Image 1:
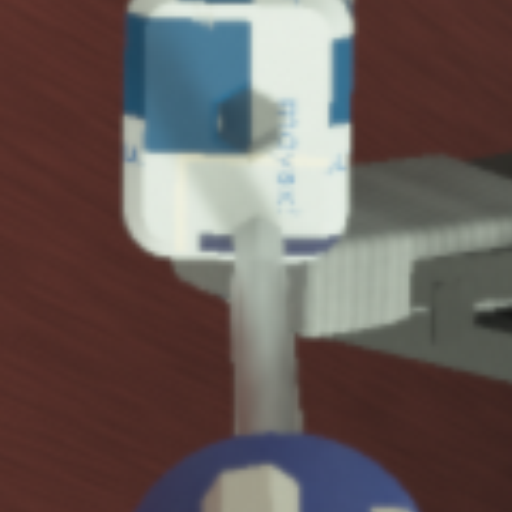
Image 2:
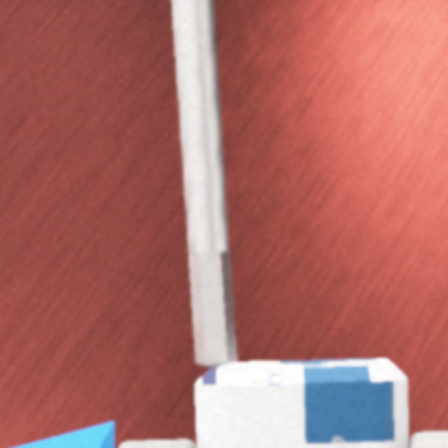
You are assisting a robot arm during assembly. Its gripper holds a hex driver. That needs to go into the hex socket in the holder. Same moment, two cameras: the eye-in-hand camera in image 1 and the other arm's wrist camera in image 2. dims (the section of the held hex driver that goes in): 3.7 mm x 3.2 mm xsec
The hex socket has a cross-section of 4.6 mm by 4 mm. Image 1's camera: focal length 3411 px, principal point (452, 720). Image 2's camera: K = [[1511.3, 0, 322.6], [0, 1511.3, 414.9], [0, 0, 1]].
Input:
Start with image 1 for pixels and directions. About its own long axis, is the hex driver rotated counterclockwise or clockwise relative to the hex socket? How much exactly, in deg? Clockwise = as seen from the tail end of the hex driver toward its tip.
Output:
4.4 degrees counterclockwise
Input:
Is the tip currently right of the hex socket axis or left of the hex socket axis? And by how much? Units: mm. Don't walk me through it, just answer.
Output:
0 mm
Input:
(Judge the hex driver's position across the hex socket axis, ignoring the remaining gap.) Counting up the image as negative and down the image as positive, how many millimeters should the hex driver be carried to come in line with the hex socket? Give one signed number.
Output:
-8 mm
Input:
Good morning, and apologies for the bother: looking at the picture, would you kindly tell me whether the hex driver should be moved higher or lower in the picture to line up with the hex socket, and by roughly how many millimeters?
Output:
Higher, by 8 mm
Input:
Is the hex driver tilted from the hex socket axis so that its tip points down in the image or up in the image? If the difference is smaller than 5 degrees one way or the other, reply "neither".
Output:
neither
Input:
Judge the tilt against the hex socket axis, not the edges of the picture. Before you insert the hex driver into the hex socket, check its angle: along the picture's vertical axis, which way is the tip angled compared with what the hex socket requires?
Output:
Up
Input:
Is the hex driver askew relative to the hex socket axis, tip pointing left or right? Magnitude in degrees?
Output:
2.4 degrees left
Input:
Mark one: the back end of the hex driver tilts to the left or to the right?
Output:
right
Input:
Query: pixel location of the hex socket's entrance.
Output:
(248, 122)
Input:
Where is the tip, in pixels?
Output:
(257, 240)
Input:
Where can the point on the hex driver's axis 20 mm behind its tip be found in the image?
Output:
(263, 336)
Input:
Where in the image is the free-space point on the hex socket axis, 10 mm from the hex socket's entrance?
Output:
(243, 159)
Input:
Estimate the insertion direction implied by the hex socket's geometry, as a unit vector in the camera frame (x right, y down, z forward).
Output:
[-0.03, -0.39, 0.92]
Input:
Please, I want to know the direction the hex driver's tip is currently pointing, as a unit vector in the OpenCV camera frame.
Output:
[-0.07, -0.42, 0.91]
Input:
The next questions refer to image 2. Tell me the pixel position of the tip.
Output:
(216, 364)
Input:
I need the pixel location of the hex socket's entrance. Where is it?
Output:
(303, 363)
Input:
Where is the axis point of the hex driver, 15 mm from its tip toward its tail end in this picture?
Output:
(205, 195)
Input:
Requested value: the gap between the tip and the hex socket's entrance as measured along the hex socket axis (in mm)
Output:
0
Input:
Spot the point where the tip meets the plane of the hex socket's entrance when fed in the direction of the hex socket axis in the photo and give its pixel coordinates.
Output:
(216, 366)
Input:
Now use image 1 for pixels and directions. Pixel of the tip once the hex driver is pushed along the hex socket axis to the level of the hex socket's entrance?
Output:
(258, 239)
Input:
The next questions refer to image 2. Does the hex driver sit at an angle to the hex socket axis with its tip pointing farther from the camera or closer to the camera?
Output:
farther
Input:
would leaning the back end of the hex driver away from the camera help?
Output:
yes
